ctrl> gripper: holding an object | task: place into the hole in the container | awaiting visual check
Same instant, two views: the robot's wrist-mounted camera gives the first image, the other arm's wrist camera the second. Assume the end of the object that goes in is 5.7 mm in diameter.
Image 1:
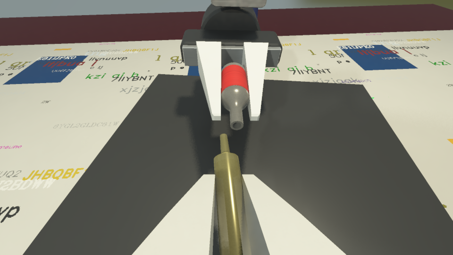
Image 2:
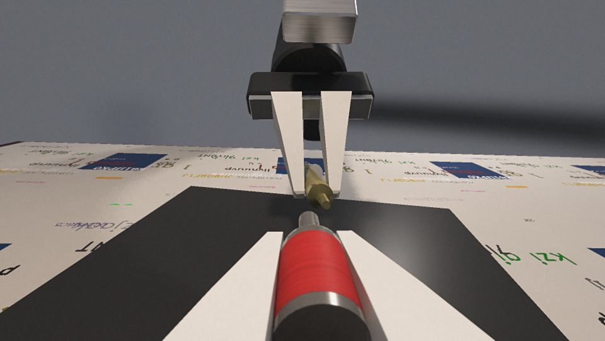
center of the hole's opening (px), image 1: [236, 125]
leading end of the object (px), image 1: [223, 135]
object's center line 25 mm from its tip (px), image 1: [227, 170]
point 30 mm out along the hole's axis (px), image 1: [239, 161]
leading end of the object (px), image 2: [326, 205]
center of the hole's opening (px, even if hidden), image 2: [308, 220]
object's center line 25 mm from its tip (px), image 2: [318, 193]
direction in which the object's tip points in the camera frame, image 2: [0.10, 0.16, -0.98]
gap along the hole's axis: 11.9 mm
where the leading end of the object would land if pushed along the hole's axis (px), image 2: [329, 214]
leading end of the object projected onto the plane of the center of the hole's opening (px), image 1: [223, 122]

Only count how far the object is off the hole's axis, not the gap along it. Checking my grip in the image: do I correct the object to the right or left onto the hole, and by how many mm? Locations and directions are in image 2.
Left, 10.0 mm

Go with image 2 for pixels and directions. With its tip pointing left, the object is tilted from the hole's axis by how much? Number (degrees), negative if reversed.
-6

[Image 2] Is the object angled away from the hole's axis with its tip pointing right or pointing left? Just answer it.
right

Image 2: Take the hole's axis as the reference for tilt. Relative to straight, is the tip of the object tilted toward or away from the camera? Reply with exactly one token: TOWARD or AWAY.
TOWARD
